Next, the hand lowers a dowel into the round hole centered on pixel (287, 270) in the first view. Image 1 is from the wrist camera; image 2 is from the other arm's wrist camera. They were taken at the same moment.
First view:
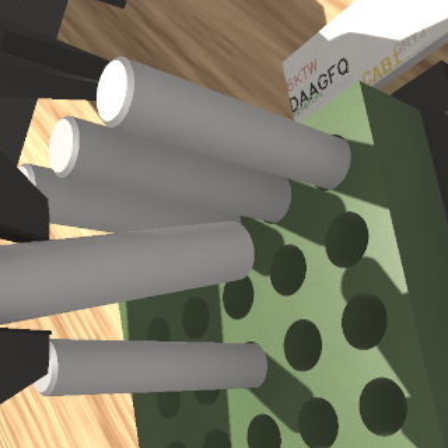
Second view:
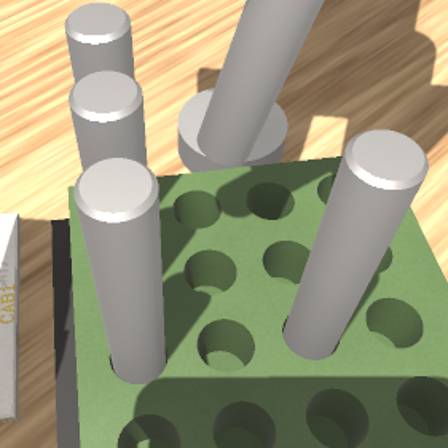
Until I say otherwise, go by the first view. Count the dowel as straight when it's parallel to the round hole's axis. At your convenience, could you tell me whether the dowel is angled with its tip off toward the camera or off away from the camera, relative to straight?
Away

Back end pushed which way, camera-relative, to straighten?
Away from the camera.

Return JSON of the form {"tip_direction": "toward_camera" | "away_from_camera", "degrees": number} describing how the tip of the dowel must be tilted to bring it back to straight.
{"tip_direction": "toward_camera", "degrees": 3}

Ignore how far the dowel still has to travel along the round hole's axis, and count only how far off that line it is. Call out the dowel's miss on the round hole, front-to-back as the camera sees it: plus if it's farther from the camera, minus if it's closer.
-13.1 mm

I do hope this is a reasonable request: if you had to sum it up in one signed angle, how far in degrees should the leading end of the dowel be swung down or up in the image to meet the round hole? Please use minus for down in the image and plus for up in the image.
-13°

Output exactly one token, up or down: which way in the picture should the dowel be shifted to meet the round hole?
down
